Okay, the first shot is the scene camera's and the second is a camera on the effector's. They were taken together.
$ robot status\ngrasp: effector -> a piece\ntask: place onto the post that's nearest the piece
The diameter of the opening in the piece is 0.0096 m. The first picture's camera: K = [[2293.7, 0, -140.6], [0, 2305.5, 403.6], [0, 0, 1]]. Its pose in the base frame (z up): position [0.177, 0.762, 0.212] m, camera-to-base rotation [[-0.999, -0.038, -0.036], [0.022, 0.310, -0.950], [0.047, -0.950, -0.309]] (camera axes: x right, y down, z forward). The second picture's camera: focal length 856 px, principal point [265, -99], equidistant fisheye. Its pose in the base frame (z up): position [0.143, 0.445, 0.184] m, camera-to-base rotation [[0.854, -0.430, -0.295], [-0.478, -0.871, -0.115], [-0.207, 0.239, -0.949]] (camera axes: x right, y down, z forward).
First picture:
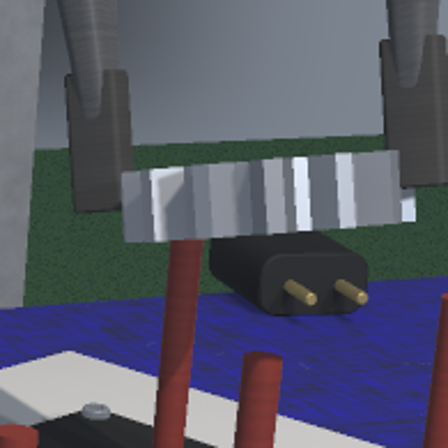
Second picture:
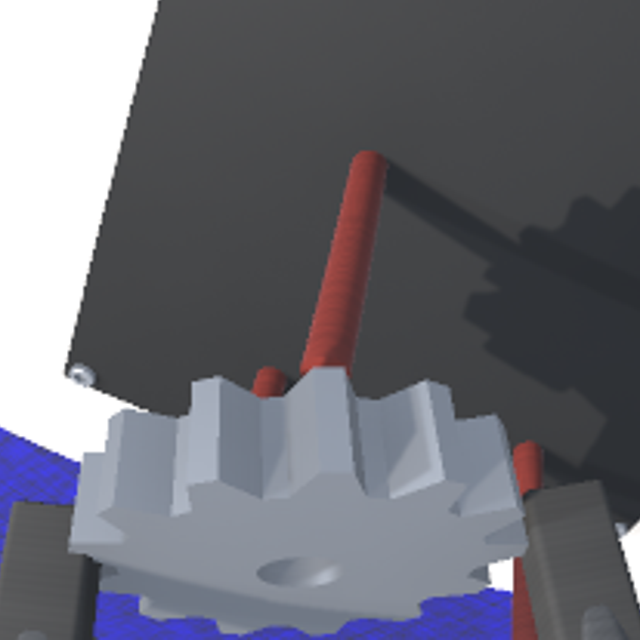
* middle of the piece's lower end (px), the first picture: [268, 231]
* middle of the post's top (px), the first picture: [262, 356]
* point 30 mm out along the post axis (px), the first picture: [280, 191]
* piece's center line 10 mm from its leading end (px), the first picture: [264, 174]
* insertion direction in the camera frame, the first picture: [-0.05, 0.95, 0.31]
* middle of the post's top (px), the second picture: [325, 373]
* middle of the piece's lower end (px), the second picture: [297, 484]
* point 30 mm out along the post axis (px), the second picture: [284, 542]
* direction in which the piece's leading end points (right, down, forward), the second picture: [-0.01, -0.39, 0.92]
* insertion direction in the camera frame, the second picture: [0.21, -0.24, 0.95]
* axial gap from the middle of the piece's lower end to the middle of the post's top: 24 mm
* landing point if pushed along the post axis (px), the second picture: [327, 355]
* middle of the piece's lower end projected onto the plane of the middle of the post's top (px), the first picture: [254, 361]

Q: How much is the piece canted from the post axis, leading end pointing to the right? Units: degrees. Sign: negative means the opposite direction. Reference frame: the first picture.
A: 10

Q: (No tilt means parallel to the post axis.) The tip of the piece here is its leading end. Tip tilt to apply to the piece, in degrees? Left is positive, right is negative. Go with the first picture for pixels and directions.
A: +10°

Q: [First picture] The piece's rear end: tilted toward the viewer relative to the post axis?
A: no

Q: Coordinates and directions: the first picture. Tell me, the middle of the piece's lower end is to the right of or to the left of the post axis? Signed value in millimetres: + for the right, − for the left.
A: -1

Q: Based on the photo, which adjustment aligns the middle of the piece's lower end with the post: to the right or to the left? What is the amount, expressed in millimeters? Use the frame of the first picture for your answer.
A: right, 1 mm

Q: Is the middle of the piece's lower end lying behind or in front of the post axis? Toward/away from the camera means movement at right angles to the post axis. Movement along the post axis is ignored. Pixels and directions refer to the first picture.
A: in front

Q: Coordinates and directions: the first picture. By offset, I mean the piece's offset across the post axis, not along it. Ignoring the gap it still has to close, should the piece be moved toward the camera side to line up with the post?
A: No

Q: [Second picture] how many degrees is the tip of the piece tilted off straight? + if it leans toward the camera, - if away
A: +7°
